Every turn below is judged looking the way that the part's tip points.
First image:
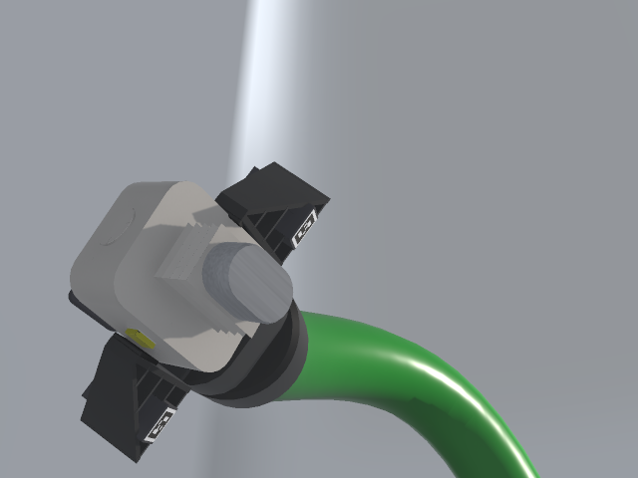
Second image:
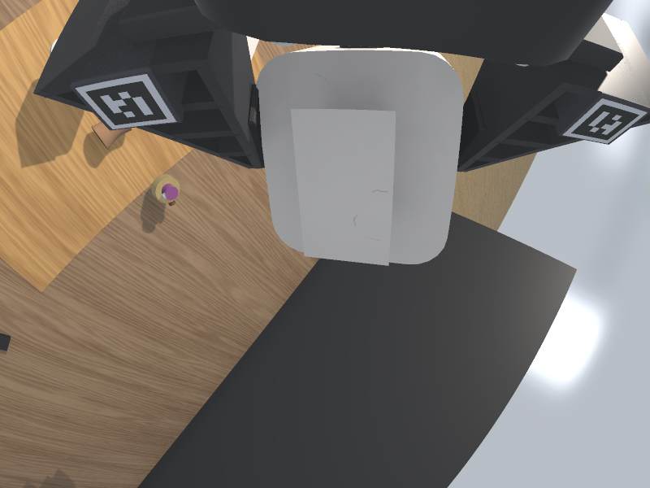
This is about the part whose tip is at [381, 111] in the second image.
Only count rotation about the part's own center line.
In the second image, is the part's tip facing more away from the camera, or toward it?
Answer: away

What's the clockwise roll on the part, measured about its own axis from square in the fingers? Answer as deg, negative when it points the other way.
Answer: -3
